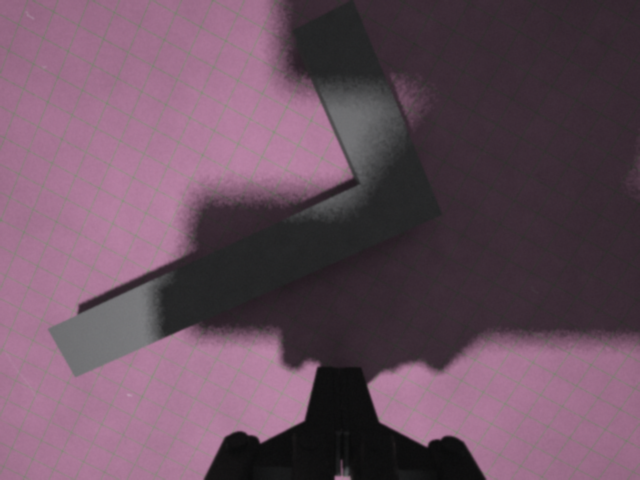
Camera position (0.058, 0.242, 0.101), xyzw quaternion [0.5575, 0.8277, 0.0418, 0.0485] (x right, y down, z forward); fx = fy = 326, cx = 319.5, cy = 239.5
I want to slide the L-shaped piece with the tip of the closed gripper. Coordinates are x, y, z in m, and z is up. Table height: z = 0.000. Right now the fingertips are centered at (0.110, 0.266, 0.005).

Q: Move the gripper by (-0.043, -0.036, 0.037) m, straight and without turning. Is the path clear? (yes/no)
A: yes

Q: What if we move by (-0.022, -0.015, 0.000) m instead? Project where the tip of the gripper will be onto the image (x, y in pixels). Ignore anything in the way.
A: (320, 302)

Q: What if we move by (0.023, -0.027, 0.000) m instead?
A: (233, 415)
